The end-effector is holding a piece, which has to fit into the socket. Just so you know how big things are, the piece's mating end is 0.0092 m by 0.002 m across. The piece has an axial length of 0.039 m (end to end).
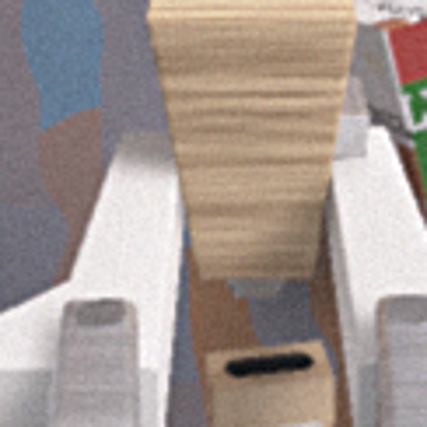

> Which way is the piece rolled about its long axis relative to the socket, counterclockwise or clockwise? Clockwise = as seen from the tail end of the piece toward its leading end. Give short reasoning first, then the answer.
Across its leading end, its midline runs from x=235, y=294 to x=276, y=294
Matched to the socket, that would run from x=235, y=296 to x=275, y=292
So it's rolled about 9° clockwise
Answer: Clockwise
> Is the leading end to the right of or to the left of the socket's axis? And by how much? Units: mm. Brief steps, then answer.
Leading end at x=255, y=294, socket at x=269, y=364
Gap along the axis ≈ 5.2 mm
Pushed straight in, it lands at x=256, y=331
Its miss has a component of 12.5 px left
Scale that way ≈ 8.19 px/mm
Offset = 12.5 / 8.19 = 1.5 mm
Answer: Left, 1.5 mm
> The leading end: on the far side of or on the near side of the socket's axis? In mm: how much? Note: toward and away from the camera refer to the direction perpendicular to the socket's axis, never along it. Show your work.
Leading end at x=255, y=294, socket at x=269, y=364
Gap along the axis ≈ 5.2 mm
Pushed straight in, it lands at x=256, y=331
Its miss has a component of 33.7 px to the far side
Scale that way ≈ 4.96 px/mm
Offset = 33.7 / 4.96 = 6.8 mm
Answer: Far side, 6.8 mm
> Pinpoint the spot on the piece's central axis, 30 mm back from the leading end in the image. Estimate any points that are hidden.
x=252, y=66
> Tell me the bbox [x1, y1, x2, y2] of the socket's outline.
[228, 354, 310, 374]
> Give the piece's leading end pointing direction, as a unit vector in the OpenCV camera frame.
[0.02, 0.97, 0.26]
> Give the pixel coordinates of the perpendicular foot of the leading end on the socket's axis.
x=268, y=326
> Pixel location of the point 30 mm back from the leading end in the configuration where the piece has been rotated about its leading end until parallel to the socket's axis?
x=251, y=69
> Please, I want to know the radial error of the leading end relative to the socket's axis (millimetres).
7.0 mm
